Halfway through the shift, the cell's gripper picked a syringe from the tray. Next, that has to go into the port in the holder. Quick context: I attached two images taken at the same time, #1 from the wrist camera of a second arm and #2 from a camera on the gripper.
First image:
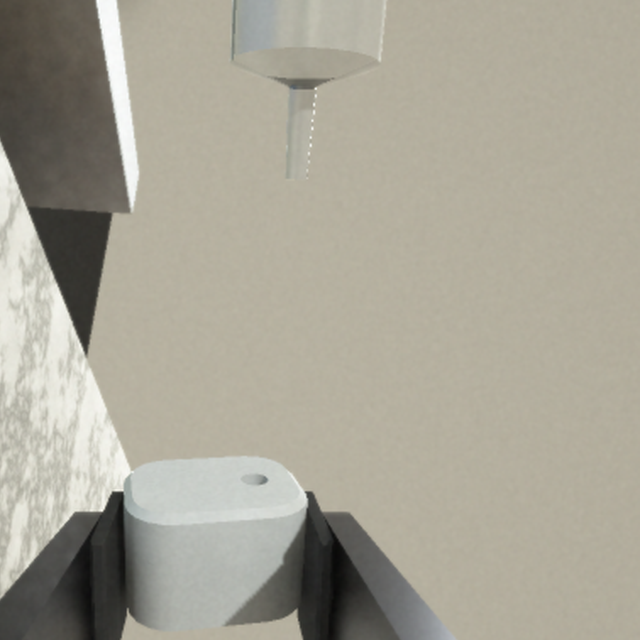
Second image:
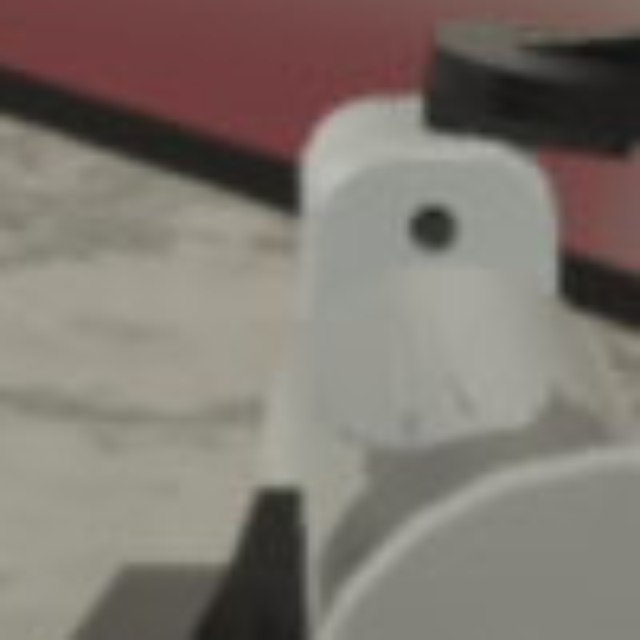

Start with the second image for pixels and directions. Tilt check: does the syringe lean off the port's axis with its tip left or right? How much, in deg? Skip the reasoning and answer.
left, 2°

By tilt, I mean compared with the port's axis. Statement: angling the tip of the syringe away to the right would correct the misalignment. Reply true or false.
true

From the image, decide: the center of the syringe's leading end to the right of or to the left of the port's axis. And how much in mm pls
left, 3.2 mm

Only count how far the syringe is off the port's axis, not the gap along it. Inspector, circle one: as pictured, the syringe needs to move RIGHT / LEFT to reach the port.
Right

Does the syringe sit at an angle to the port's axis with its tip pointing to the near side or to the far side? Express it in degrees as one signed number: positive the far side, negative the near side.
0

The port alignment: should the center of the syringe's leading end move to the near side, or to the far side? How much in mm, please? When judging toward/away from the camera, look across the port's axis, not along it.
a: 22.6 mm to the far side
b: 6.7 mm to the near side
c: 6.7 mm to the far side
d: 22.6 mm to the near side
c

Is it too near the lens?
Yes
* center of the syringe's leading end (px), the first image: (296, 179)
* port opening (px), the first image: (254, 479)
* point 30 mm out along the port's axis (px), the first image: (261, 294)
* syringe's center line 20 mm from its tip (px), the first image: (306, 33)
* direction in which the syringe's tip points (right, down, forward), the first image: [-0.04, 0.96, 0.28]
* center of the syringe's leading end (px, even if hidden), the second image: (417, 349)
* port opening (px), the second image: (433, 229)
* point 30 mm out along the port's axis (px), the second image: (462, 345)
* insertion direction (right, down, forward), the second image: [-0.16, -0.22, 0.96]
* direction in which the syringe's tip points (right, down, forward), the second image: [-0.20, -0.21, 0.96]
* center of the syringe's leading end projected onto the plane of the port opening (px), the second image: (380, 165)
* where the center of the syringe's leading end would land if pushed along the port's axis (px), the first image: (282, 466)

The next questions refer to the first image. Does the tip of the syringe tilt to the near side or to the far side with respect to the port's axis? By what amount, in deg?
far side, 2°

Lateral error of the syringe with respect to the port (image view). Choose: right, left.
Right

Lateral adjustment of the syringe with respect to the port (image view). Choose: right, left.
Left
